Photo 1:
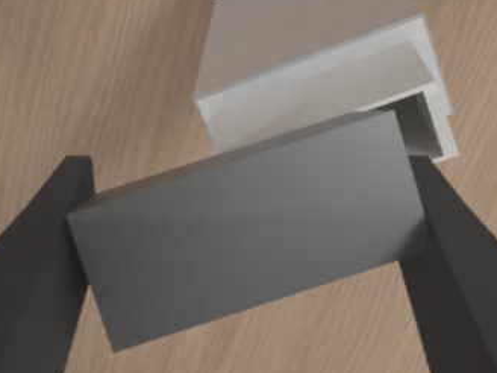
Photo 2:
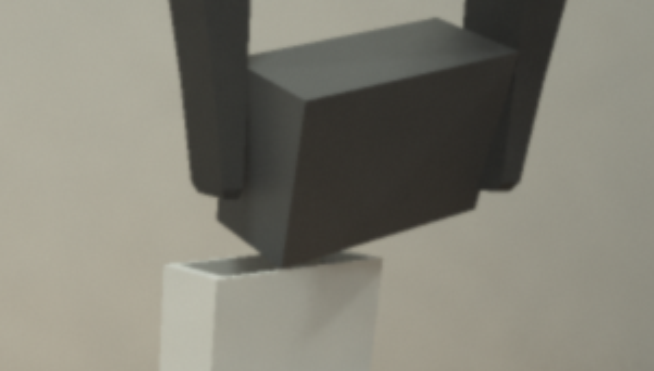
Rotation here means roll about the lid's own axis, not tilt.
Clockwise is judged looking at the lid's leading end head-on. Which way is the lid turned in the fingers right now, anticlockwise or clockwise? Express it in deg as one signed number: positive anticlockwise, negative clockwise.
-18
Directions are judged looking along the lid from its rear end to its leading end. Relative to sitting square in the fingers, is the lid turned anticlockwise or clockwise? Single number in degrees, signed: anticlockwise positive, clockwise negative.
18
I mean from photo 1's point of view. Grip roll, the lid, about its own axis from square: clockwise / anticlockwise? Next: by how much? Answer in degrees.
Anticlockwise, 18°
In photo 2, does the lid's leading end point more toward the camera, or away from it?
Away
